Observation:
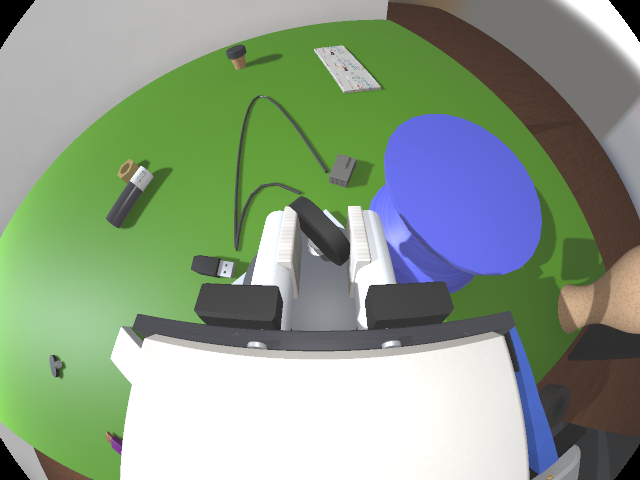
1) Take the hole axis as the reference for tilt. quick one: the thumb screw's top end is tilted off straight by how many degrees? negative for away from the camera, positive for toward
+5°
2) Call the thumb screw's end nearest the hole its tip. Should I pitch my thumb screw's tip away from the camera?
No.
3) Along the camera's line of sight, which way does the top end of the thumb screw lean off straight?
Toward the camera
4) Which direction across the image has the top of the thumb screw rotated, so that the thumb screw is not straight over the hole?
Right
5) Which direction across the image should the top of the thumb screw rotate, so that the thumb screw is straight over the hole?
Left
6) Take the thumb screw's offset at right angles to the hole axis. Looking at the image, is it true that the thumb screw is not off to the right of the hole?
Yes
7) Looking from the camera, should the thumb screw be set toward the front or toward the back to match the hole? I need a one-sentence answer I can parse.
It should be set toward the back.
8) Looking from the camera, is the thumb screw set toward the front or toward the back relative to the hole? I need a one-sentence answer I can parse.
It is set toward the front.
